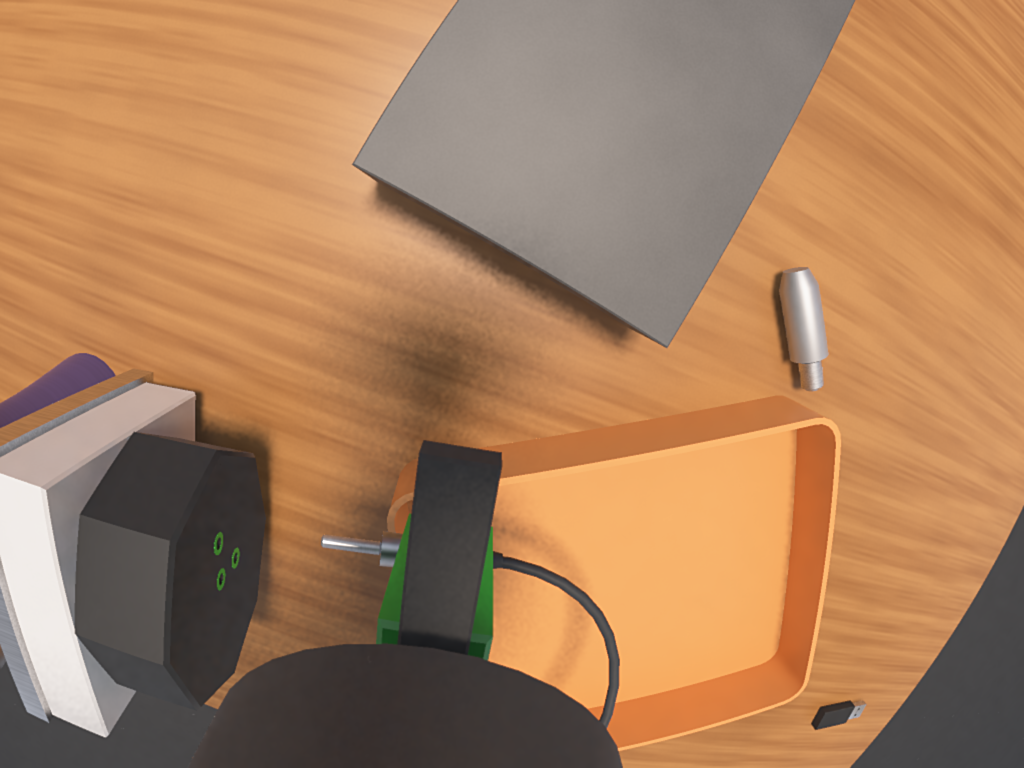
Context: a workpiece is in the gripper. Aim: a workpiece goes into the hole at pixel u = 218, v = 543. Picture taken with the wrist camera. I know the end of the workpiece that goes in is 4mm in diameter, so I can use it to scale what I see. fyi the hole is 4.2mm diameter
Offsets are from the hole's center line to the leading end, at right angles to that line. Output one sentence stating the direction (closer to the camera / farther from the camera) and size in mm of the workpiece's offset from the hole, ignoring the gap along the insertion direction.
The workpiece is 7.0 mm closer to the camera.
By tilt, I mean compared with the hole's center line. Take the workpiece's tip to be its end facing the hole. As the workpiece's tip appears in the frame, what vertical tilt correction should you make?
Tip tilted up
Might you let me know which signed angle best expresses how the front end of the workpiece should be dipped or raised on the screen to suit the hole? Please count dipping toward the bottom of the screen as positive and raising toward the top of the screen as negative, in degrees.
-2°
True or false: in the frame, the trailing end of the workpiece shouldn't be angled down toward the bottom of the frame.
False
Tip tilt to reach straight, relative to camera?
4° away from the camera.
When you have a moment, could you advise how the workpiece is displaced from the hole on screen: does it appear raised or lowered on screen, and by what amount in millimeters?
Raised, 7.6 mm
